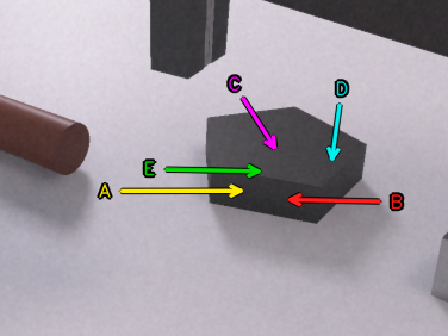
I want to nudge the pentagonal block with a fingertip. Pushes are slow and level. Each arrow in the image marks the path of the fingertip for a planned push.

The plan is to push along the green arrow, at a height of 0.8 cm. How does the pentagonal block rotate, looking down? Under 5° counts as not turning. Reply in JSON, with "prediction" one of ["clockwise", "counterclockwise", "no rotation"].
{"prediction": "counterclockwise"}
